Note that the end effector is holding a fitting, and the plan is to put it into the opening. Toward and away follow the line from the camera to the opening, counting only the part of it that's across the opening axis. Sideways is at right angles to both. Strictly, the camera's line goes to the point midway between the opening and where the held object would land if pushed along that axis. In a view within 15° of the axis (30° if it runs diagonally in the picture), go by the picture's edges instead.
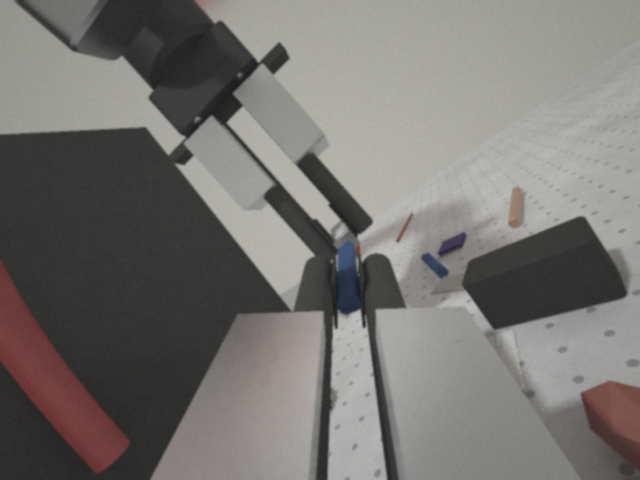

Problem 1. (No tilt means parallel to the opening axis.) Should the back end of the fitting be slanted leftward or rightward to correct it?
It should be slanted rightward.

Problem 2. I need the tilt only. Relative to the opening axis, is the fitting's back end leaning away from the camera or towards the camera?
Away

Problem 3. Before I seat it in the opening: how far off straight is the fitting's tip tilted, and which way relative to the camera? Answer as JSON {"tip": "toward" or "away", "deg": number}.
{"tip": "toward", "deg": 3}

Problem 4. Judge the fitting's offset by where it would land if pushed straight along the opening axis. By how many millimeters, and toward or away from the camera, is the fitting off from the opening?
2.5 mm toward the camera.

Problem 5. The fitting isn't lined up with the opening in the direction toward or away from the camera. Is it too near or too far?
Too near

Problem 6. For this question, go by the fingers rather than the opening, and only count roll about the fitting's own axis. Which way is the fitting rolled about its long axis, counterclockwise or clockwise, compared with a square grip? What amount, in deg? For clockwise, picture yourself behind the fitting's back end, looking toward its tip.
Hard to tell from this view: probably between 9 degrees clockwise and 29 degrees counterclockwise. A closer look or another angle would help.

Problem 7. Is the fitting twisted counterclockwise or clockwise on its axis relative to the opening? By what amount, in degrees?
Can't tell exactly from this view: probably between 45 degrees clockwise and 7 degrees clockwise. A closer look or another angle would help.
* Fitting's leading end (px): (346, 243)
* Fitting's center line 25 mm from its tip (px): (347, 261)
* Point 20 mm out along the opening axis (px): (351, 254)
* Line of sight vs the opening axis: 16 degrees
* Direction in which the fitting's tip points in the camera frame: [0.04, -0.34, 0.94]
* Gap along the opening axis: 7.0 mm
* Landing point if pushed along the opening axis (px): (344, 240)
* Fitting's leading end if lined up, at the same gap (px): (348, 247)
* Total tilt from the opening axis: 7 degrees
